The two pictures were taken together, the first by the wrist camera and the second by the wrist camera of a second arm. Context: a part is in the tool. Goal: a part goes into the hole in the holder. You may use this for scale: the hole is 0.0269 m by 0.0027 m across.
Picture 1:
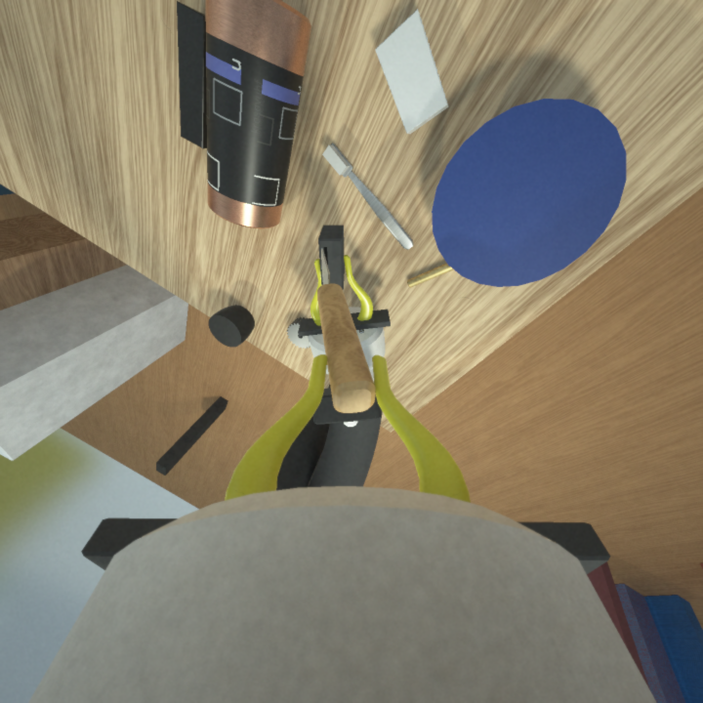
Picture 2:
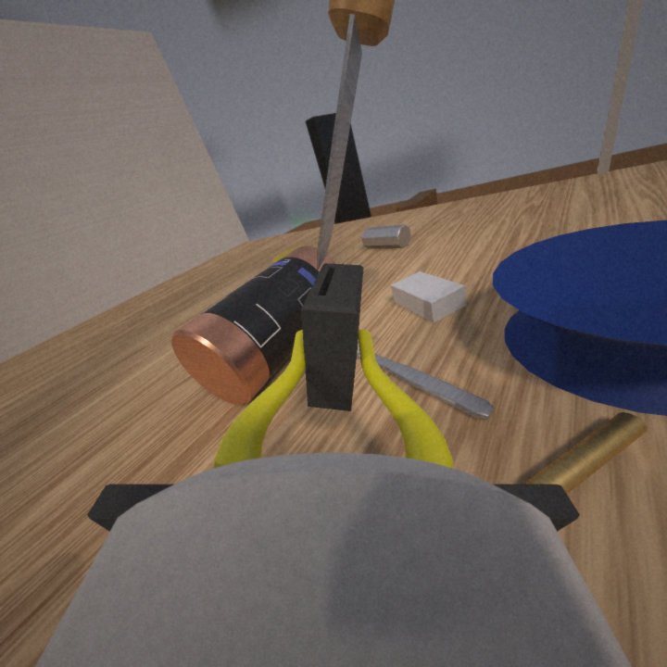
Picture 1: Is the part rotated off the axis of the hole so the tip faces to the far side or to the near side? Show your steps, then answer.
Tip at [321, 262]
50 mm back along its center line: [328, 288]
If it were straight, that would be at [314, 289]
The difference has a component of 3.8 px to the near side
At about 1.52 px/mm, that's 3.8 / 1.52 = 2.5 mm
Its rear end leans asin(2.5 / 50) = 3° that way, so its tip points to the far side
=> far side
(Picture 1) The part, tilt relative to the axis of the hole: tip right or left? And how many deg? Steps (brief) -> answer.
Tip at [321, 262]
50 mm back along its center line: [328, 288]
If it were straight, that would be at [314, 289]
The difference has a component of 13.1 px right
At about 1.66 px/mm, that's 13.1 / 1.66 = 7.9 mm
Its rear end leans asin(7.9 / 50) = 9° that way, so its tip points left
=> left, 9°
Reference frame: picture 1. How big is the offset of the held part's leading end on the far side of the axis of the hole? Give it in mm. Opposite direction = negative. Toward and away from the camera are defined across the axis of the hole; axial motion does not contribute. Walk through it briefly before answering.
Picture 1: tip at [321, 262], hole at [326, 264]
Picture 2: tip at [322, 261], hole at [327, 279]
Let g be the gap along the axis, d the offset away from picture 1's camera, and s the offset to the right in picture 1
s ≈ -3.7 mm
In picture 1 it looks -1.1 mm out along the axis: 0.34 g + 0.94 d + 0.02 s = -1.1
In picture 2 it looks 6.8 mm out along the axis: 0.92 g - 0.35 d - 0.17 s = 6.8
Solving: g = 5.5 mm, d = -3.1 mm
=> -3.1
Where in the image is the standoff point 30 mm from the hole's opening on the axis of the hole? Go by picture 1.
[323, 279]
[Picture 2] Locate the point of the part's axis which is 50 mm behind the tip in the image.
[349, 83]
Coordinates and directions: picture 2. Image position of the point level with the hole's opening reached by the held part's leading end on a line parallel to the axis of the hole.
[322, 275]
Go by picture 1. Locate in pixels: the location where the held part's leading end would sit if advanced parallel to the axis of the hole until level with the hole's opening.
[322, 259]
